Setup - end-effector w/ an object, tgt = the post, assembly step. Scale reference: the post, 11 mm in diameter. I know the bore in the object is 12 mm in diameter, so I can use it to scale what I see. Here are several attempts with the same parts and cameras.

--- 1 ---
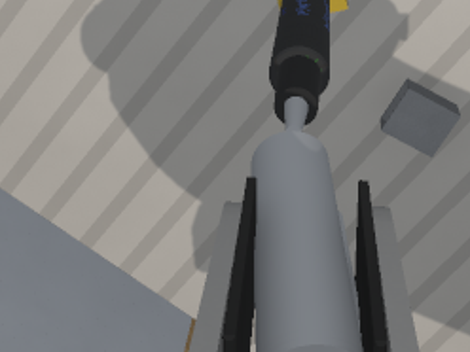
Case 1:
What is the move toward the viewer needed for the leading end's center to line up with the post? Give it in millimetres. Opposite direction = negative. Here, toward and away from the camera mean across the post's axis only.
2

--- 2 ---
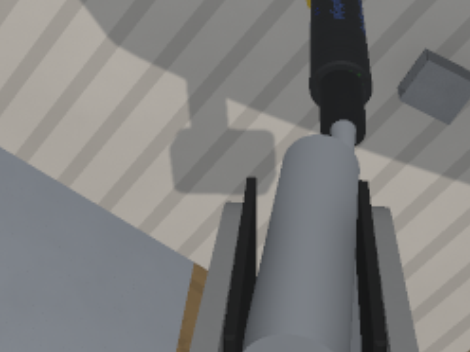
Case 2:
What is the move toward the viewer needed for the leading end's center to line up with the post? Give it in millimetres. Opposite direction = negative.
-1

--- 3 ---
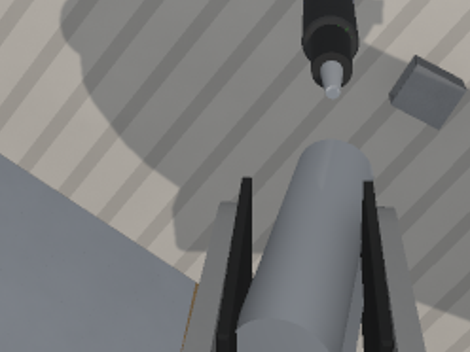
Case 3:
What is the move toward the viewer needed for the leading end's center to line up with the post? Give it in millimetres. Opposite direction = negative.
6

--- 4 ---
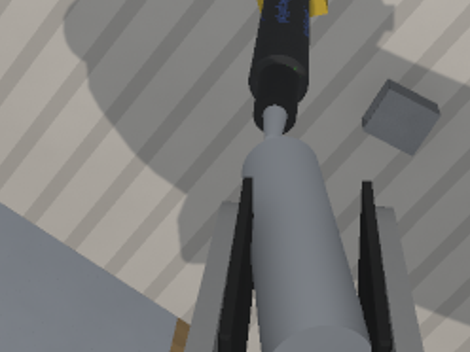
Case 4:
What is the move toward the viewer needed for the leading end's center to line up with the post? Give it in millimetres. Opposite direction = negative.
0
